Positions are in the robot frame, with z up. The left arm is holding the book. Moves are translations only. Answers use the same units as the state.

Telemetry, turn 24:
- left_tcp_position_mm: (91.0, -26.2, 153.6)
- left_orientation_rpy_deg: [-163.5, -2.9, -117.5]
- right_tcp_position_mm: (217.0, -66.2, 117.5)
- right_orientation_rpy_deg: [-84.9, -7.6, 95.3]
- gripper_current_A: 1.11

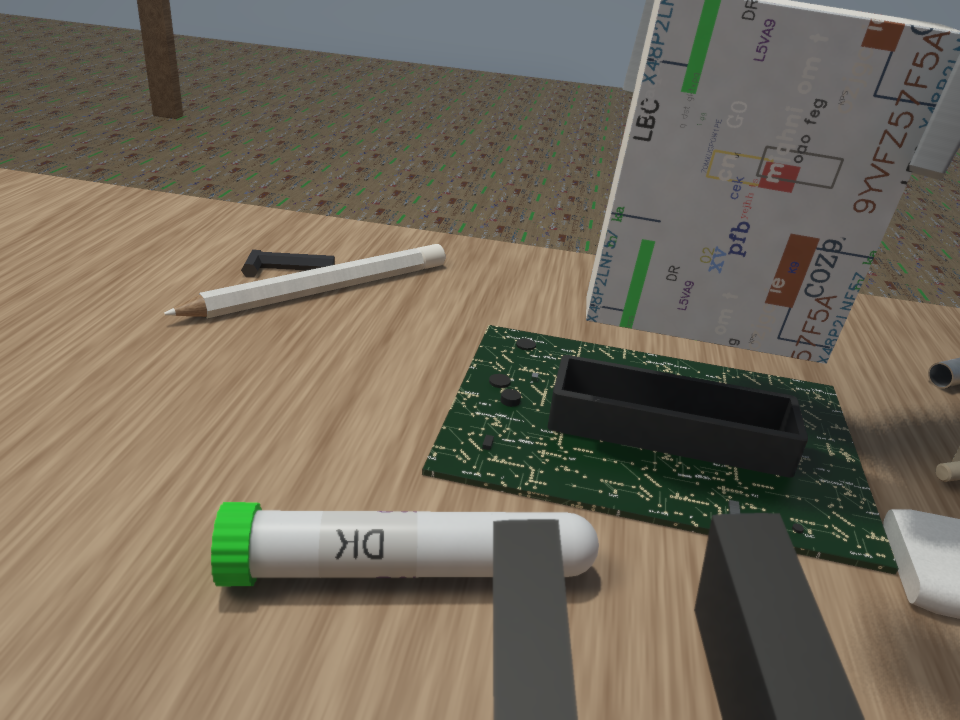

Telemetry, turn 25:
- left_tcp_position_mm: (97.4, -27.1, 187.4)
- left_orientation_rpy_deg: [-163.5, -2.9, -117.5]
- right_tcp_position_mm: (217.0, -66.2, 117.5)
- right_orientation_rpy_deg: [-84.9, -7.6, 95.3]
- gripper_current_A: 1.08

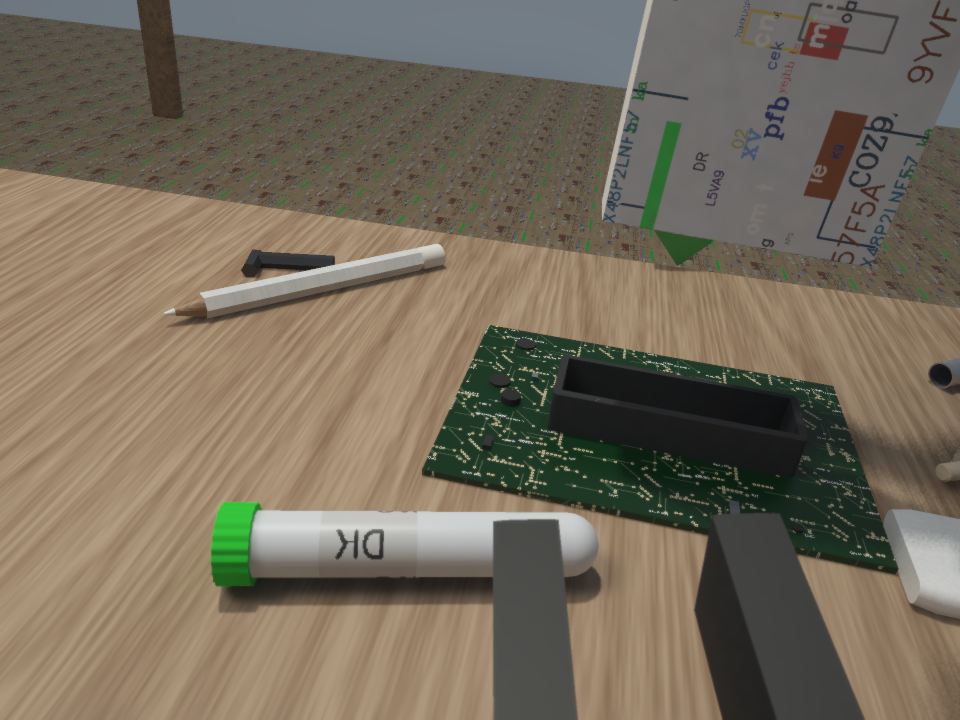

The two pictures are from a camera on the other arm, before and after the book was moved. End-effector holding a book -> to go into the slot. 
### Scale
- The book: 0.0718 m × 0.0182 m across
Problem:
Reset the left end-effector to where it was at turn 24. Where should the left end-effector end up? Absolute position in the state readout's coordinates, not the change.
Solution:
(91.0, -26.2, 153.6)

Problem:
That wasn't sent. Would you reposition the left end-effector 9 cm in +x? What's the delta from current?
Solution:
(90.0, 0.0, 0.0)
